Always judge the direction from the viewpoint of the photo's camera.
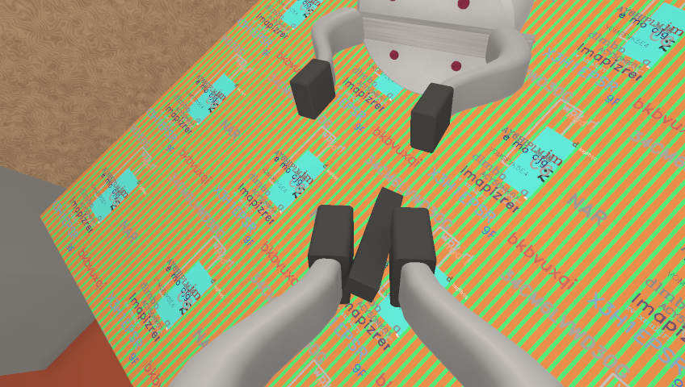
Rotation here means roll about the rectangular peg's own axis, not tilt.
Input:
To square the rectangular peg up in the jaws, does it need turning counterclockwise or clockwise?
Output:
counterclockwise
